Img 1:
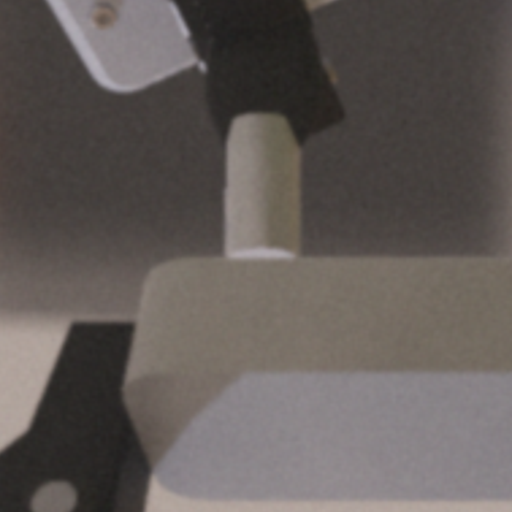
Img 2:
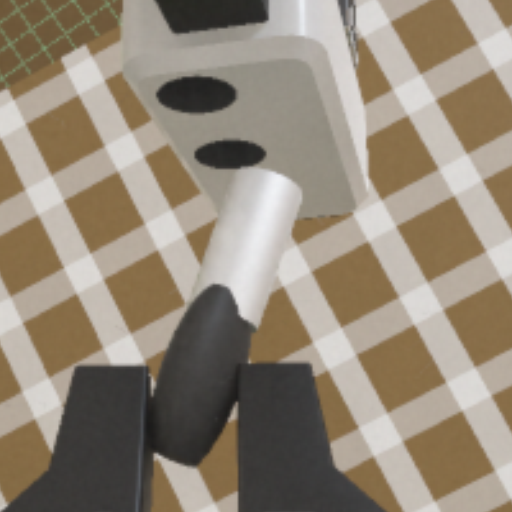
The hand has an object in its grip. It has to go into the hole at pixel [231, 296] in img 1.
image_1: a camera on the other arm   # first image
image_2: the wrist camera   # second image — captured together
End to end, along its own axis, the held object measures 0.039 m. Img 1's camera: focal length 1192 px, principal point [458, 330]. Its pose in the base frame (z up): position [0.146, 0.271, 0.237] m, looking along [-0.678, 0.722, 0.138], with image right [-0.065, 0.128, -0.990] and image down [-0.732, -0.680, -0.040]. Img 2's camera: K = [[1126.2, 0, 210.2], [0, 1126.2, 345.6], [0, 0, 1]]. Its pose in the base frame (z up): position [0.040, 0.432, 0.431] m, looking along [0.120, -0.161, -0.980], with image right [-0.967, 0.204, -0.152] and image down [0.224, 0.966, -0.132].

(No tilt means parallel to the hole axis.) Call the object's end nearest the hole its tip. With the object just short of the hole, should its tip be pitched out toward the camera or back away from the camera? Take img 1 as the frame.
Out toward the camera
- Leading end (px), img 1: [263, 261]
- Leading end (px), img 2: [268, 183]
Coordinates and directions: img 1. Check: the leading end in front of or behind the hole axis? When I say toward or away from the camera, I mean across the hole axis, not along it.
Behind
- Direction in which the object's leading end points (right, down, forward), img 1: [0.05, 0.95, -0.30]
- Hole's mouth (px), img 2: [196, 95]
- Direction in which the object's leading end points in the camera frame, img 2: [0.32, -0.92, 0.20]
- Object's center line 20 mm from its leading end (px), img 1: [263, 127]
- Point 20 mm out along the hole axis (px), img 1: [249, 176]
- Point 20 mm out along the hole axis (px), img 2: [197, 233]
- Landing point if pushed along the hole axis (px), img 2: [266, 91]
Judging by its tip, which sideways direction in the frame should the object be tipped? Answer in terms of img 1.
Left
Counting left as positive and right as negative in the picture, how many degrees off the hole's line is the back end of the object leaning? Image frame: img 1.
7°
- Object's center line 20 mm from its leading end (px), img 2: [220, 321]
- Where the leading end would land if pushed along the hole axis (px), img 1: [252, 342]
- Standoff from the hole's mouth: 13.5 mm
